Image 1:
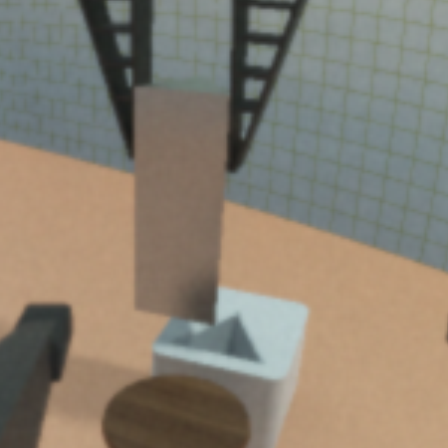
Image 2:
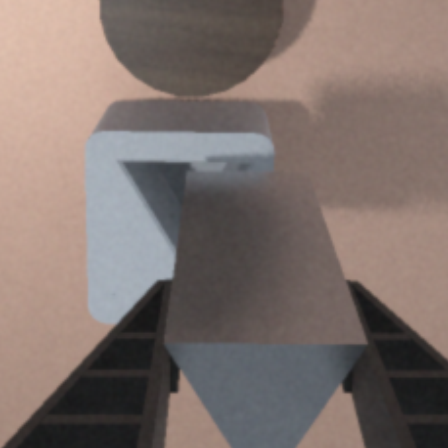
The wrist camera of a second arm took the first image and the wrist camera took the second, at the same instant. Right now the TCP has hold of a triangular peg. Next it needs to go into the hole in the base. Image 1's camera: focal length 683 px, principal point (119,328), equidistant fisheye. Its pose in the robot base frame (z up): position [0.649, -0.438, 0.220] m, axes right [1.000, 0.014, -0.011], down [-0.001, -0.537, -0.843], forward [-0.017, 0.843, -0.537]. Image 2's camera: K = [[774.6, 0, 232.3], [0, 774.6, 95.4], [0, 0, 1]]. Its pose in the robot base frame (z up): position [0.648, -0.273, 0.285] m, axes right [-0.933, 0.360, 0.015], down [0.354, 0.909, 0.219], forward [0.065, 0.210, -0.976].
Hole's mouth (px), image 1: (223,338)
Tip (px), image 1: (182,306)
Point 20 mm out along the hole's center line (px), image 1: (227,296)
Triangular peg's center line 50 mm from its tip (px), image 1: (186,192)
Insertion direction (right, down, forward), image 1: [0.01, 0.84, 0.54]
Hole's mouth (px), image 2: (186,198)
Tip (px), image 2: (247,204)
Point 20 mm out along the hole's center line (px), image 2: (183,223)
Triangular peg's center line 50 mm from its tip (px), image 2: (254,284)
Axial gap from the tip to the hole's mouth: 13.4 mm
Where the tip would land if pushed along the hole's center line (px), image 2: (245,188)
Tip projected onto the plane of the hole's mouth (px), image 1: (180,333)

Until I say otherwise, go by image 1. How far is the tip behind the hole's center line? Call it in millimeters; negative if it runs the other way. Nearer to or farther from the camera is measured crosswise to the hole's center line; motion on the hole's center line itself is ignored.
1.3

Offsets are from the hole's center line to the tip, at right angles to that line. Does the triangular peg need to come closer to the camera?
Yes.

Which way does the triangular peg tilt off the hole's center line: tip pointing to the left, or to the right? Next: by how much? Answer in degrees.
0°

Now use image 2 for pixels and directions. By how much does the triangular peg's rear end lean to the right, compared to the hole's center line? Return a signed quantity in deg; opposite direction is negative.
0
